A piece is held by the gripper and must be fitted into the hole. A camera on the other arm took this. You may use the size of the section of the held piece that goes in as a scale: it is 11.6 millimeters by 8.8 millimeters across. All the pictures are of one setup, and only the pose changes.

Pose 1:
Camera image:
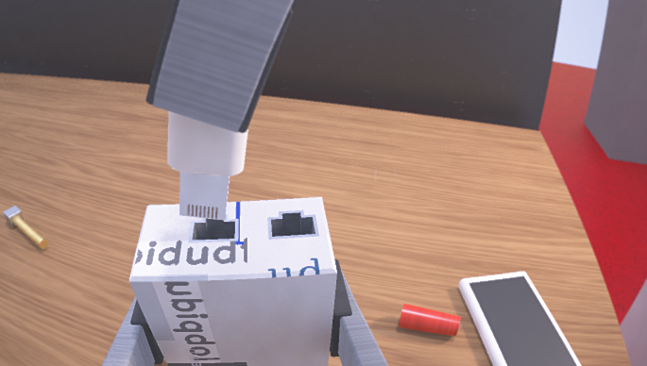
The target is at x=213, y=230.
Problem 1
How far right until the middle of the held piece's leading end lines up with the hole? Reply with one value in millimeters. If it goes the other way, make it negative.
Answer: 2
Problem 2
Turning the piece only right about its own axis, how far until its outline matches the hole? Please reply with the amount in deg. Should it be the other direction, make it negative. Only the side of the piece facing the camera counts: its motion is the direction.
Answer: 1
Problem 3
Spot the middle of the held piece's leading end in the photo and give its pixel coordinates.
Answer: x=203, y=210
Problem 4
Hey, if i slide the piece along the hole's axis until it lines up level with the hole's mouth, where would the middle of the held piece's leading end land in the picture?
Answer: x=210, y=244
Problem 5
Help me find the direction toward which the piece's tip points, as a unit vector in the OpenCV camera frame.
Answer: [-0.16, 0.88, 0.45]

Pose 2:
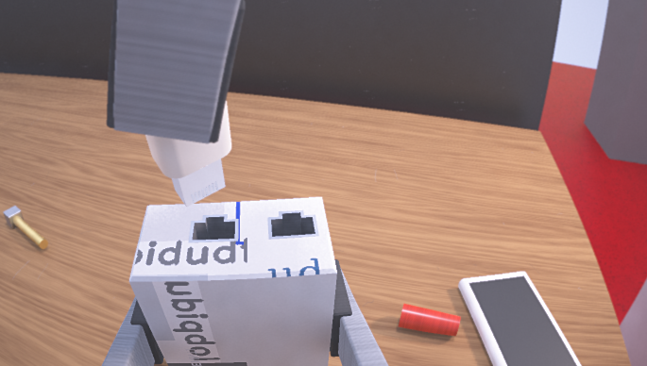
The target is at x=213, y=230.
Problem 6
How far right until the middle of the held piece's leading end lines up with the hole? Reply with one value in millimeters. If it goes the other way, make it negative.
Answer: 2
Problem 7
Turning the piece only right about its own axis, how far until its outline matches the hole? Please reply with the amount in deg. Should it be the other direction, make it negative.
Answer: -32
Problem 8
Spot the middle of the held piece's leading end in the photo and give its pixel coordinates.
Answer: x=200, y=189
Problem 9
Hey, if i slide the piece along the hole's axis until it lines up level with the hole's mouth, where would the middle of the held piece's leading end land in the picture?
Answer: x=207, y=231
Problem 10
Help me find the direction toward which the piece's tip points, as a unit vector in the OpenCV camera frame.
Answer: [-0.04, 0.69, 0.72]

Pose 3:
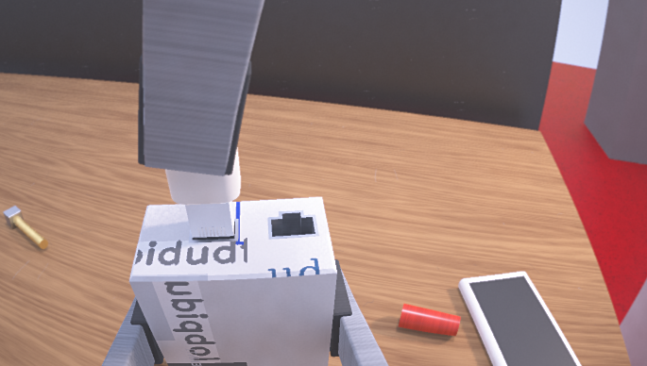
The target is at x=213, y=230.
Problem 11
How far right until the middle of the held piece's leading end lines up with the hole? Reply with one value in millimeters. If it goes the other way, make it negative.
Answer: 0
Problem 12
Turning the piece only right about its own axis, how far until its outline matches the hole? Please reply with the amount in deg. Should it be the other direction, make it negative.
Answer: 0
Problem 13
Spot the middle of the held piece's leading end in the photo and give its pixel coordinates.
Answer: x=213, y=229
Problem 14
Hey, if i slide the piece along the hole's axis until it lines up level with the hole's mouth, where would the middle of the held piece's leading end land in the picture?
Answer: x=213, y=230
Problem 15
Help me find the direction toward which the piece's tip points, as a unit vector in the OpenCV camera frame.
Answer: [0.00, 0.83, 0.55]

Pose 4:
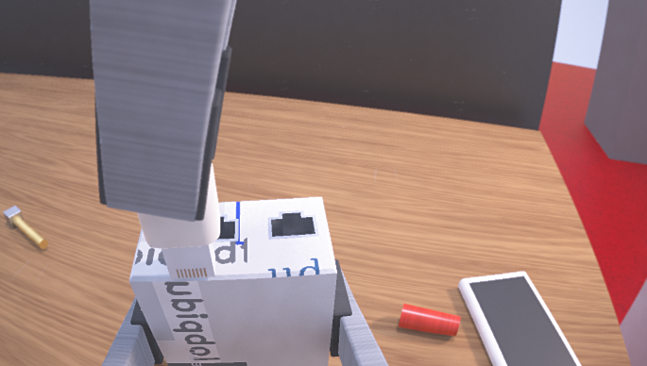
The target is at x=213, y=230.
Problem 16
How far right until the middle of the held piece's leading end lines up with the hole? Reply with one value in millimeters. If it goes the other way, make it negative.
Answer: 8
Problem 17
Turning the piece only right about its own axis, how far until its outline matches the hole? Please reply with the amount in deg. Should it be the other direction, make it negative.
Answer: -2
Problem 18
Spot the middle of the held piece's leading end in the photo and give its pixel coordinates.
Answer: x=193, y=268
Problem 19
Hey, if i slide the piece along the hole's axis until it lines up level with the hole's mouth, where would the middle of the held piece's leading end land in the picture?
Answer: x=193, y=269
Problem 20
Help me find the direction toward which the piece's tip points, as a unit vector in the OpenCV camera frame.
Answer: [0.00, 0.83, 0.55]

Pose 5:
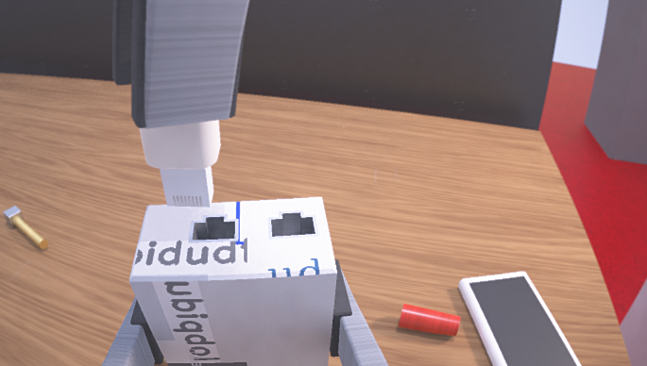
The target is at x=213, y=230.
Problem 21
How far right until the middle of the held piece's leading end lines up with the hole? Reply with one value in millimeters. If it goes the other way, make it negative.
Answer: 5
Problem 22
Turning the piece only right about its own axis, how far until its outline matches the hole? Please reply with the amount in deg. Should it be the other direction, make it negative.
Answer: 4
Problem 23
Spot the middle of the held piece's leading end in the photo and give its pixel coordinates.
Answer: x=190, y=199
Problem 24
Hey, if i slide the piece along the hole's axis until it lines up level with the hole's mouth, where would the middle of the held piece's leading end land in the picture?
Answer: x=197, y=231
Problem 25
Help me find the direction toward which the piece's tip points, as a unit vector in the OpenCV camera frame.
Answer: [-0.03, 0.83, 0.56]

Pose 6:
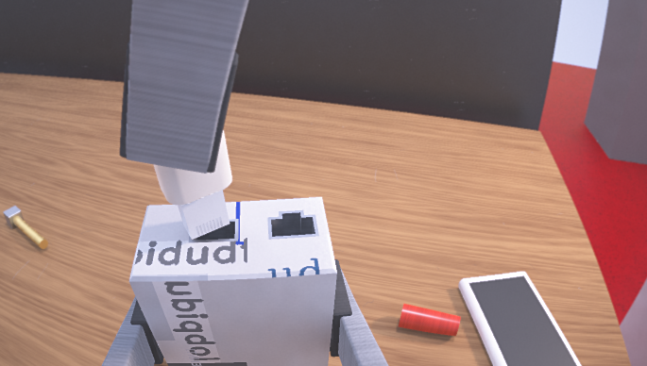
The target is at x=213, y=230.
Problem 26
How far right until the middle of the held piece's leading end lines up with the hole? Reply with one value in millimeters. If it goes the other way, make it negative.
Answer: 2
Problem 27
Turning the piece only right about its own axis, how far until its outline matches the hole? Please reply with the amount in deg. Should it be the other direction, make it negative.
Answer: -26
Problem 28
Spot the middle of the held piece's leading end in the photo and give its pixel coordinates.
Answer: x=206, y=225
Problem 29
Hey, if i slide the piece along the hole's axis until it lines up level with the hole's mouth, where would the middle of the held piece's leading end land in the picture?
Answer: x=207, y=230
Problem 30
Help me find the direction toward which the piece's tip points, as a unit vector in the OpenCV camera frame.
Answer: [0.05, 0.83, 0.55]

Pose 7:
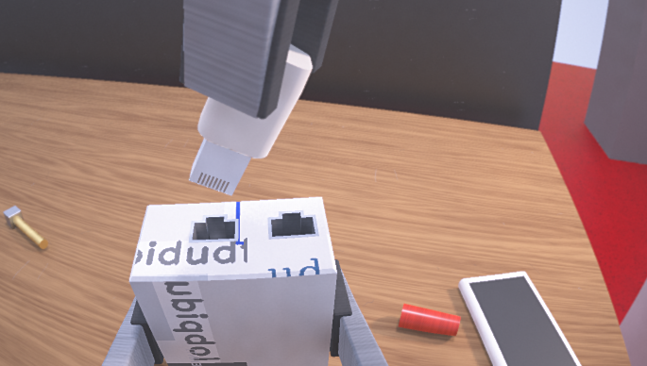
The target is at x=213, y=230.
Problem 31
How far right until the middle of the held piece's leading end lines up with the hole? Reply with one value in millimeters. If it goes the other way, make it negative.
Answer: -2
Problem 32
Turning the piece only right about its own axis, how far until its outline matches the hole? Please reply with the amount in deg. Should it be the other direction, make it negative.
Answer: 2
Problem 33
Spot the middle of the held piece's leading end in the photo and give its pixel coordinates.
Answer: x=211, y=180
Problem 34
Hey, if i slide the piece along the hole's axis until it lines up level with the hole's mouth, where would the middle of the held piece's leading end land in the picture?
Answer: x=219, y=229
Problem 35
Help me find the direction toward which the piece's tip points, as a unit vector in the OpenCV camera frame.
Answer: [-0.45, 0.77, 0.45]

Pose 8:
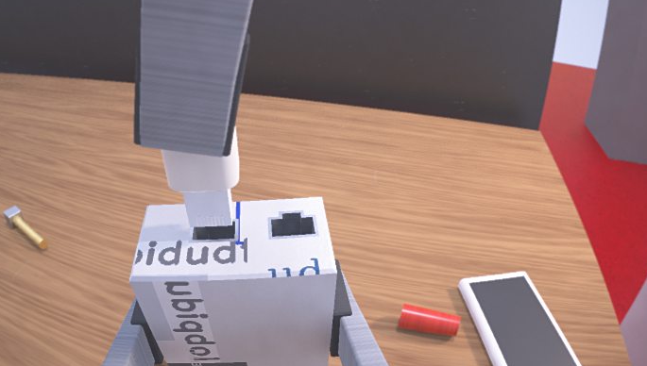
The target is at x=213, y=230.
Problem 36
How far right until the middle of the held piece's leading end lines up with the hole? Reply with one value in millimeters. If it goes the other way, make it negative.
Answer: 0
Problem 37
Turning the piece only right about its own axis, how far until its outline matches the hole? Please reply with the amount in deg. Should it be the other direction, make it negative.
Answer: 0
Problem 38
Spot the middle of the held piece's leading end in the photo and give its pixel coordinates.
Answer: x=211, y=218
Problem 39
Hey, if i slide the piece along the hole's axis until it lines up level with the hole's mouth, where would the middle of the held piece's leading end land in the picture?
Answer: x=213, y=230
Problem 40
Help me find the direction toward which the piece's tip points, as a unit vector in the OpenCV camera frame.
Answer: [0.00, 0.83, 0.55]
